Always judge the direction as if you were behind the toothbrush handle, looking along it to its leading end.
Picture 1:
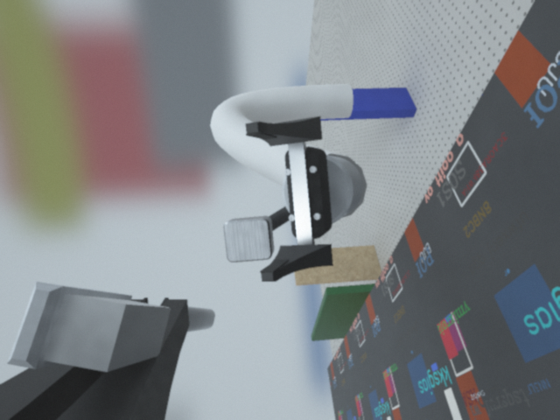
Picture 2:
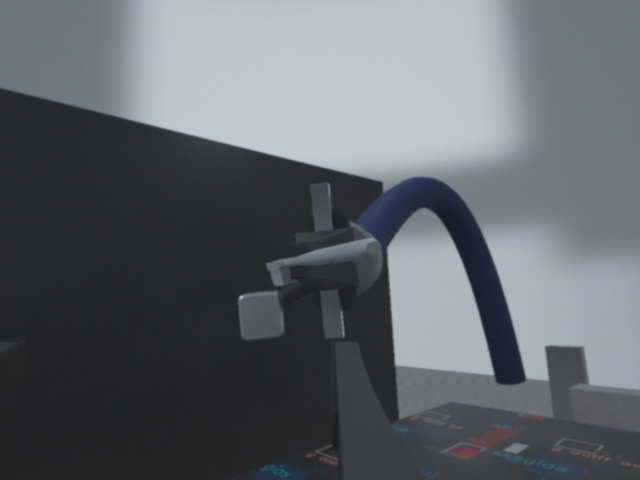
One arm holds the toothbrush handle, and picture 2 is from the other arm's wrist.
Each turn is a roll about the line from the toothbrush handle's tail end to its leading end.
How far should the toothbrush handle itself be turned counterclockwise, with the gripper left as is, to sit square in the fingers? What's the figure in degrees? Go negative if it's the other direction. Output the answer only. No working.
+9
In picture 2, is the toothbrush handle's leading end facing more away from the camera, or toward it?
toward
